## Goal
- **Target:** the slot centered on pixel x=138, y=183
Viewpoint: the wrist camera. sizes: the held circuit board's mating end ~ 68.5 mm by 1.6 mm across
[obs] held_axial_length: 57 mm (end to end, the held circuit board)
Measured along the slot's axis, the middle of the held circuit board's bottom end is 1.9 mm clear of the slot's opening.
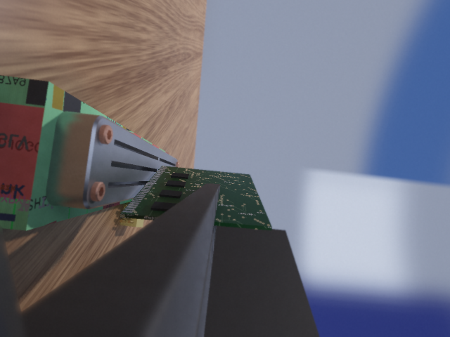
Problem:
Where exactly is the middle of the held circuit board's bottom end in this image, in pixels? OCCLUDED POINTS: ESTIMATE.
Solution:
[146, 184]

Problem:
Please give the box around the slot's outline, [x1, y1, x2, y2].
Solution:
[108, 180, 155, 188]

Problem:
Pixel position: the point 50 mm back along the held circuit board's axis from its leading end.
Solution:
[243, 193]

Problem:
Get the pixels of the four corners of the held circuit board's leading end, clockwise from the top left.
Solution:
[161, 166], [161, 168], [121, 215], [121, 211]

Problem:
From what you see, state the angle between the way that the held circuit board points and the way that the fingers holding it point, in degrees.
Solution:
95 degrees

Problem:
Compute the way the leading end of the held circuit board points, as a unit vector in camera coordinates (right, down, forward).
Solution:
[-0.99, -0.10, -0.05]

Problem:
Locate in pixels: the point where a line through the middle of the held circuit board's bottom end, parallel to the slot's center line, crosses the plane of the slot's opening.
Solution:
[142, 184]

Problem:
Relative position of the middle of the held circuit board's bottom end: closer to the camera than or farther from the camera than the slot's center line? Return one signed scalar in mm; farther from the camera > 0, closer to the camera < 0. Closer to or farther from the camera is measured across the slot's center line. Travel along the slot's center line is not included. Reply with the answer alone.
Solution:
6.8

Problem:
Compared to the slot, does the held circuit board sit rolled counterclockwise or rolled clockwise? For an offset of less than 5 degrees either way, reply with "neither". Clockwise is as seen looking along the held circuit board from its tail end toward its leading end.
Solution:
counterclockwise

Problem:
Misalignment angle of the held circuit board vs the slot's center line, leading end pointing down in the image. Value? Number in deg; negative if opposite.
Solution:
1
